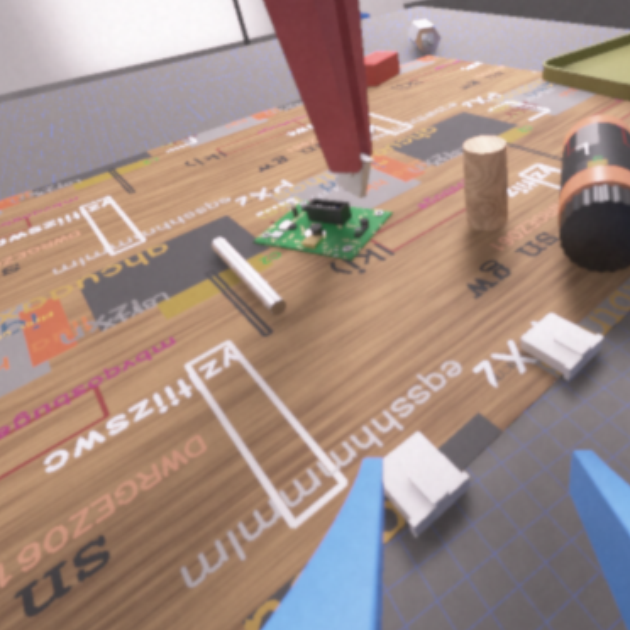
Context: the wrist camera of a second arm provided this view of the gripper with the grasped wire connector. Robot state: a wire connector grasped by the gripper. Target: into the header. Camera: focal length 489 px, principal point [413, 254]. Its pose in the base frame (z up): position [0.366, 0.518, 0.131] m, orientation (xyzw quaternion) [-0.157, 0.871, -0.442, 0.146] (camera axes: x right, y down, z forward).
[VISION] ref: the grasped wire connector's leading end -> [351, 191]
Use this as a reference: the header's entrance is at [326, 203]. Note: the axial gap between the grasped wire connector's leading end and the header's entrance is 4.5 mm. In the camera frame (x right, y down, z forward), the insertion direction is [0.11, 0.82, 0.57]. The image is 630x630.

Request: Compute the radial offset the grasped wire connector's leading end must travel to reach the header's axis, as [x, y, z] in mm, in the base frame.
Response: [11.4, 8.1, 0.0]

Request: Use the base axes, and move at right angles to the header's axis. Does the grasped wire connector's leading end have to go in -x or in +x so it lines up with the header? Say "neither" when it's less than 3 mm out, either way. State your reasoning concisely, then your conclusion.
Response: Move right ≈ -14.0 mm, along [-0.80, -0.60, 0.00]
Move away from the camera ≈ 0.4 mm, along [0.60, -0.80, 0.00]
x: -14.0 × -0.8 + 0.4 × 0.6 = 11.4 mm
Answer: +x

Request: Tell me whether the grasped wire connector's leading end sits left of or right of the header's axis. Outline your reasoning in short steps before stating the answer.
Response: Bottom at [351, 191], header at [326, 203]
Gap along the axis ≈ 4.5 mm
Pushed straight in, it lands at [352, 198]
Its miss has a component of 26.7 px right
Scale that way ≈ 1.91 px/mm
Offset = 26.7 / 1.91 = 14.0 mm
Answer: Right

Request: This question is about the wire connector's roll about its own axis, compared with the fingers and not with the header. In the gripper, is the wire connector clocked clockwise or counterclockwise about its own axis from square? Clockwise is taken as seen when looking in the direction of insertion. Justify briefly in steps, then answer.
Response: Across its bottom, its midline runs from [339, 184] to [363, 197]
Square in the fingers, that would run from [335, 186] to [367, 195]
So it's rolled about 28° clockwise
Answer: Clockwise

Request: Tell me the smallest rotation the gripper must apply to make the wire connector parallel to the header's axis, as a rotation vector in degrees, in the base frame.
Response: [-12, 14, 0]

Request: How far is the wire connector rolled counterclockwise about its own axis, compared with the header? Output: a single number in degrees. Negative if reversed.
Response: -17

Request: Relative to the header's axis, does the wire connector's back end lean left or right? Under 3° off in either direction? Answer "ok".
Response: Right

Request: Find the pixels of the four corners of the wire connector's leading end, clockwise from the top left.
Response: [336, 185], [343, 183], [366, 196], [359, 198]

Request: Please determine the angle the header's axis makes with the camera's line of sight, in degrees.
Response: 63
